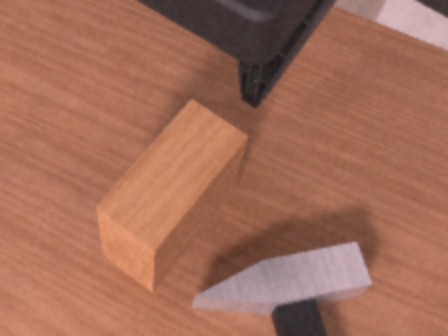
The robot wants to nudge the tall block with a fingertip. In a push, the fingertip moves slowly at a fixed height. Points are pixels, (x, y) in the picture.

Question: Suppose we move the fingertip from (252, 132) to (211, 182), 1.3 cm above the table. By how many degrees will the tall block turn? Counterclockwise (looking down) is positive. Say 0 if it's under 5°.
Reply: 0
